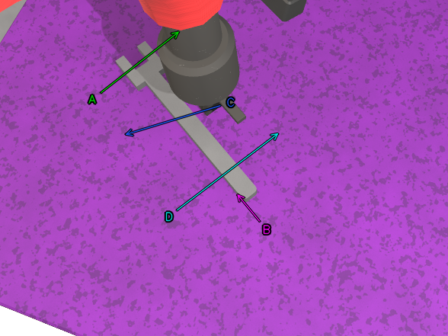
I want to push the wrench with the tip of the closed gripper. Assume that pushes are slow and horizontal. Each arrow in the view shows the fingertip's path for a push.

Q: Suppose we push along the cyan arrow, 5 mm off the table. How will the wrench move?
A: It slides, and turns counterclockwise by about 35° (seen from above).
